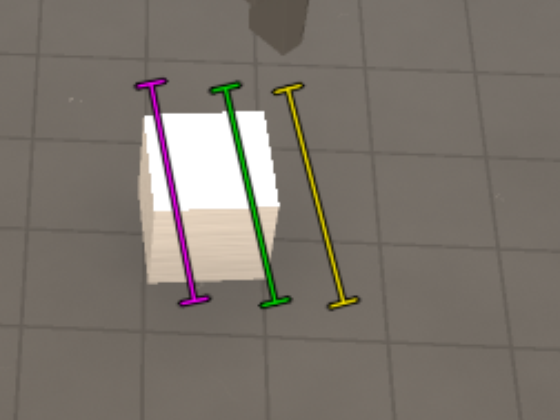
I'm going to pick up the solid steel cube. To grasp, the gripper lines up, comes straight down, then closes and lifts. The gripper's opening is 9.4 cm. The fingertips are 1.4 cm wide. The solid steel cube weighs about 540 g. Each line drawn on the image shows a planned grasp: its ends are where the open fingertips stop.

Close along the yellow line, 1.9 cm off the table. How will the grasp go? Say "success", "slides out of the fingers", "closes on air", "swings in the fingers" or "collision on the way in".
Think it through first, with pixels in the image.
Open fingertips: [287, 88] and [343, 303]
Way in: clear.
Between the pads: nothing. They close 0.9 cm to the side of it.
Answer: closes on air
